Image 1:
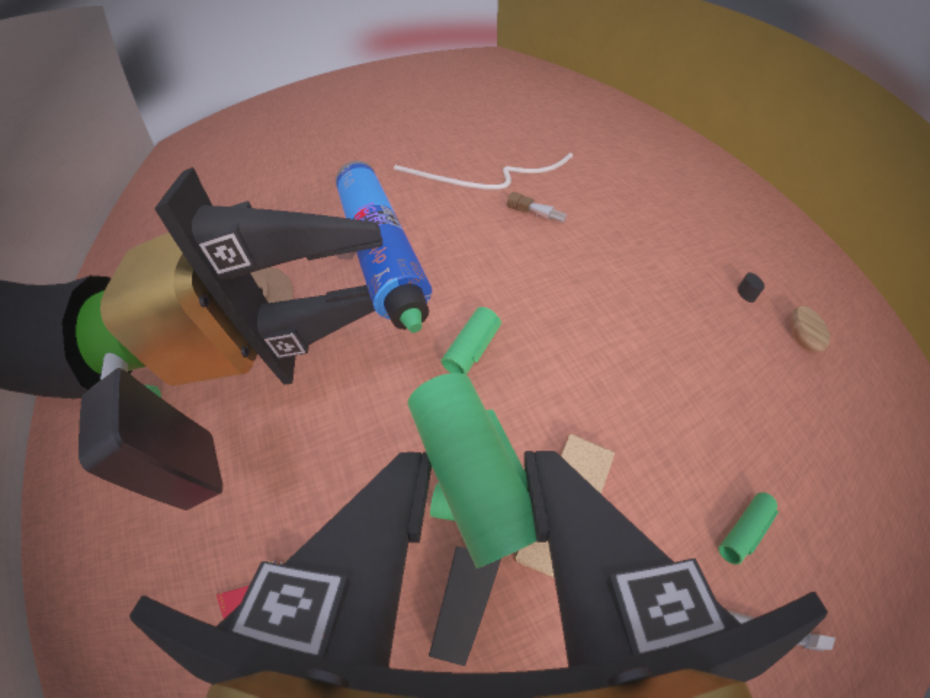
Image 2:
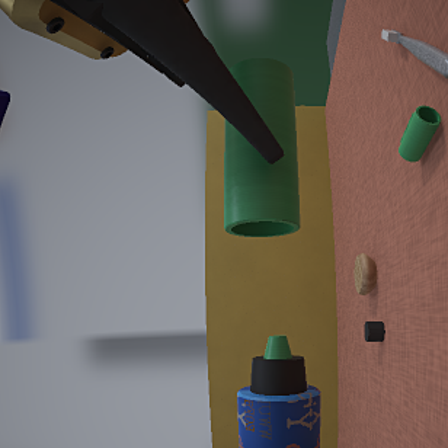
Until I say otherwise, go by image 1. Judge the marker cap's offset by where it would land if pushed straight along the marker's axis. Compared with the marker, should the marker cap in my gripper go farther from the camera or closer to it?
It should go farther from the camera.
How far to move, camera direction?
3.5 mm away from the camera.
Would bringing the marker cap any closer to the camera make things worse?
Yes
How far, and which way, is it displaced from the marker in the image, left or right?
1.1 mm left
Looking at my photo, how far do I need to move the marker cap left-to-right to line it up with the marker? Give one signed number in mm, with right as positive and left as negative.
+1.1 mm
